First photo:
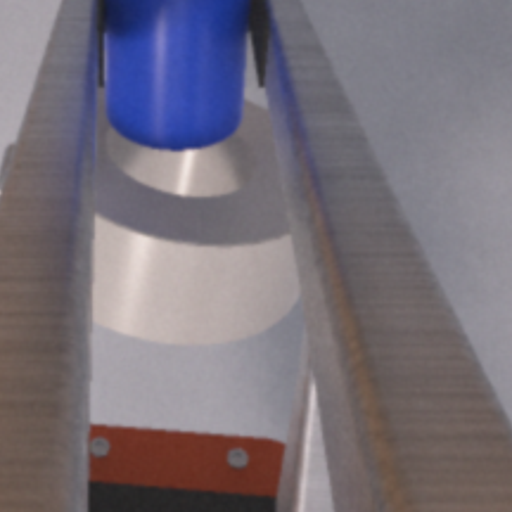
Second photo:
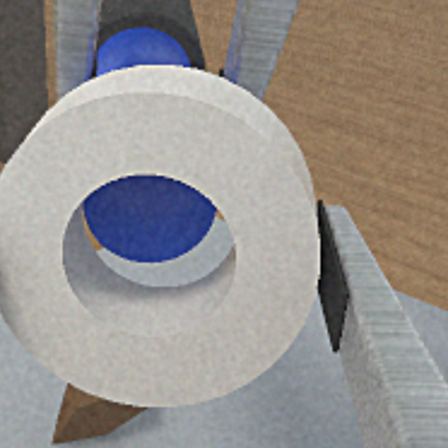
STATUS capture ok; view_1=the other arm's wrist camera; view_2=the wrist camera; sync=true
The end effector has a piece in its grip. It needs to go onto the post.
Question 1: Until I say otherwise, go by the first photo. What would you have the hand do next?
Tilt the piece's rear end 8 deg to the right and 6 deg away from the viewer, pivoting on its leading end. Move the piece 1 mm to the left and 2 mm away from the viewer. Then push it straight on.
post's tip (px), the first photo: (174, 108)
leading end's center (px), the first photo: (180, 150)
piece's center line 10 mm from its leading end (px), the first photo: (170, 201)
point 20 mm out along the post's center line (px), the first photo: (171, 205)
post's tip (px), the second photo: (150, 204)
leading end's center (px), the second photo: (160, 214)
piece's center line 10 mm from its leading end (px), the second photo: (154, 236)
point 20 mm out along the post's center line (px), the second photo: (154, 260)
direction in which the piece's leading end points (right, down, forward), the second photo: [0.15, -0.33, 0.93]
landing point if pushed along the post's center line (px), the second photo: (158, 195)
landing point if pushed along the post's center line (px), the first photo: (182, 114)
